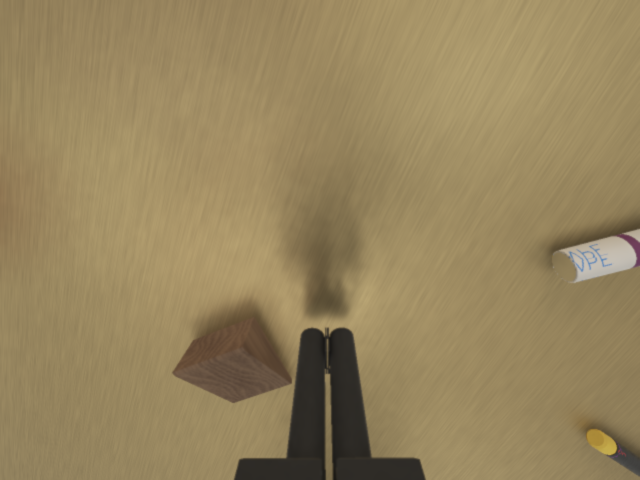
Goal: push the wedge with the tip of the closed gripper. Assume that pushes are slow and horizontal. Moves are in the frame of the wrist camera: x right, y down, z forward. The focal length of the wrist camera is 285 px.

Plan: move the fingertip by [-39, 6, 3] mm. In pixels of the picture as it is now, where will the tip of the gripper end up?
[242, 349]

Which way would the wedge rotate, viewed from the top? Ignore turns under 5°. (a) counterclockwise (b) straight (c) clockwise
a

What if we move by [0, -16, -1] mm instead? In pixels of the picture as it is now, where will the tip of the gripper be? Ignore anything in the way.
[327, 304]
